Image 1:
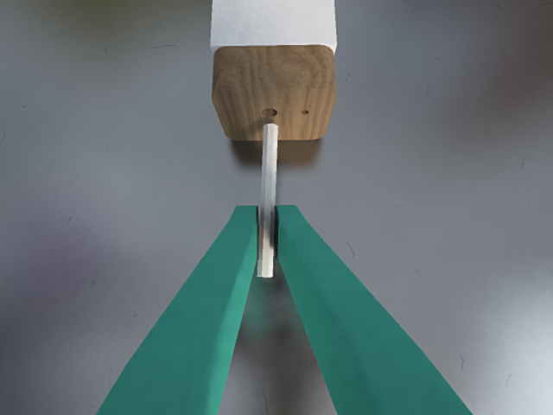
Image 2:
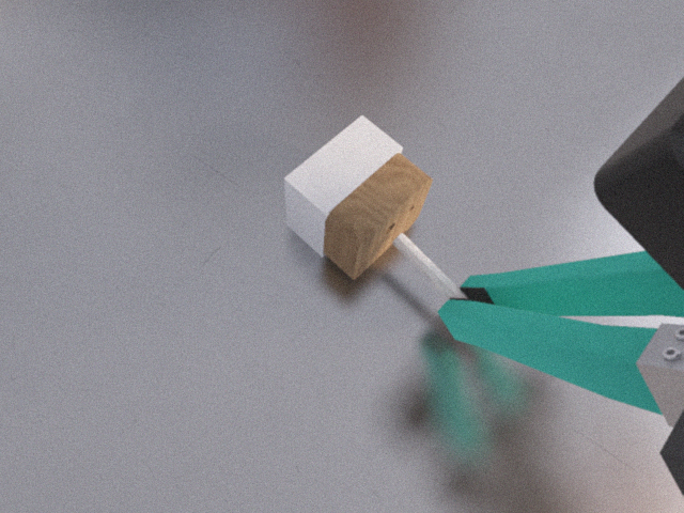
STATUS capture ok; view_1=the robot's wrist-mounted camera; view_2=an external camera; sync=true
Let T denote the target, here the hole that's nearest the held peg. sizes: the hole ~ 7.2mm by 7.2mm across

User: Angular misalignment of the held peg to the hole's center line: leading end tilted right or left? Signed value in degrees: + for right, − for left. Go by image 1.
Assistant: +2
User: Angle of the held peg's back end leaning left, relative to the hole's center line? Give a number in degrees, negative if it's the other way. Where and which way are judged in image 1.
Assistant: +2
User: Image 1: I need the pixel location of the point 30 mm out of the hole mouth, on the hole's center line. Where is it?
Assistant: (269, 174)
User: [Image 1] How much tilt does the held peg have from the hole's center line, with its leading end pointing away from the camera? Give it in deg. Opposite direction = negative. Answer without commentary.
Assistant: -4
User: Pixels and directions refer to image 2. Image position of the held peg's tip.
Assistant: (397, 238)
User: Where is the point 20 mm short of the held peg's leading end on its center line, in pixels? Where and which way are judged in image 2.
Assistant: (426, 266)
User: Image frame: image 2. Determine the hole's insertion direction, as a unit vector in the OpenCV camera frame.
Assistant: [-0.72, -0.65, 0.25]
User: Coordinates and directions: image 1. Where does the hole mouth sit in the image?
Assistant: (269, 112)
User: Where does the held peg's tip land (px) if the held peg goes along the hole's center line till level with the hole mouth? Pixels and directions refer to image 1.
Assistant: (270, 116)
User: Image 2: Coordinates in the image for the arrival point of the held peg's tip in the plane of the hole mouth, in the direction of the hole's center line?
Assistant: (389, 231)
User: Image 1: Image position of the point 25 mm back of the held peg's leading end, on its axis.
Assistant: (268, 177)
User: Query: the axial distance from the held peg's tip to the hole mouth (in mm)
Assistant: 5
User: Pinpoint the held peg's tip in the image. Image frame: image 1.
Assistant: (270, 126)
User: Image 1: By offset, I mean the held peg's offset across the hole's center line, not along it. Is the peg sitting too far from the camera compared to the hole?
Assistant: Yes
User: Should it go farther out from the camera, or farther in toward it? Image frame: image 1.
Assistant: Farther in toward the camera, 4 mm.
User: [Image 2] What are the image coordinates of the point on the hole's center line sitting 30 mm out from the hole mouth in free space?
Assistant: (437, 268)
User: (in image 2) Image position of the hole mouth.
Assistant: (390, 228)
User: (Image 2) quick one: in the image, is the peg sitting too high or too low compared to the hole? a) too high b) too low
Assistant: b
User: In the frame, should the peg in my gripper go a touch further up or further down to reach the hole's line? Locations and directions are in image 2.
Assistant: up
